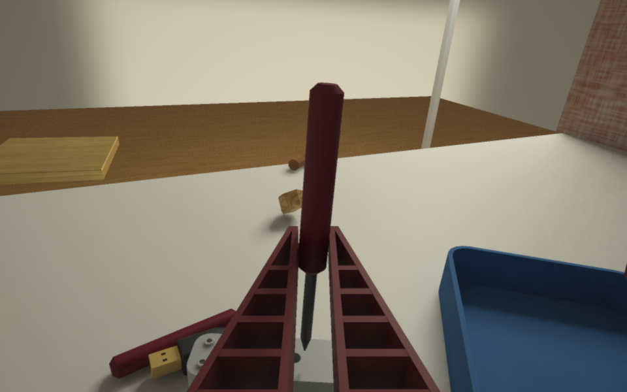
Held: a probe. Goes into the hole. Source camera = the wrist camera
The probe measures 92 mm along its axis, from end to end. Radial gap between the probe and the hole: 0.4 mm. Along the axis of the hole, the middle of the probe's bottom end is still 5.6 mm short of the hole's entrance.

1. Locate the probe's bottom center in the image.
(304, 350)

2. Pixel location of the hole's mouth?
(294, 357)

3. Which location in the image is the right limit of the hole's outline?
(300, 358)

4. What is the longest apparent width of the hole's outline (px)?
13

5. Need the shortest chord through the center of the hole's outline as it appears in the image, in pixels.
10

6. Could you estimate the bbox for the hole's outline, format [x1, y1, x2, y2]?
[288, 352, 300, 363]

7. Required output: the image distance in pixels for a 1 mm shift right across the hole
2.7

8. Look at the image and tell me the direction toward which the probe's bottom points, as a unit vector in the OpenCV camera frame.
[-0.08, 0.92, 0.38]

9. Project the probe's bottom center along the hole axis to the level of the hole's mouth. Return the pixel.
(303, 361)

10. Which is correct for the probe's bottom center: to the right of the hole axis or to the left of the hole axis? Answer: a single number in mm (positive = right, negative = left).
3.5

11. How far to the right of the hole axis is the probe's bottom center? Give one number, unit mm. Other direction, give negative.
3.5

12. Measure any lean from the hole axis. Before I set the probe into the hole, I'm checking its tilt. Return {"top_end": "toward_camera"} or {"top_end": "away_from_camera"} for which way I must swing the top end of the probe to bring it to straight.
{"top_end": "toward_camera"}

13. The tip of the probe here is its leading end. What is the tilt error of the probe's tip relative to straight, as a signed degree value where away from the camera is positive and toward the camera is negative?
-3°

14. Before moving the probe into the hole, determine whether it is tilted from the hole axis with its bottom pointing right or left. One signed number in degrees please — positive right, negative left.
0

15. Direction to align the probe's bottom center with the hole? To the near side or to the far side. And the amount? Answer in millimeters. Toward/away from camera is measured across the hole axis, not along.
1.4 mm to the far side

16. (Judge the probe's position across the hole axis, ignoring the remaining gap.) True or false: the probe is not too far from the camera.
True
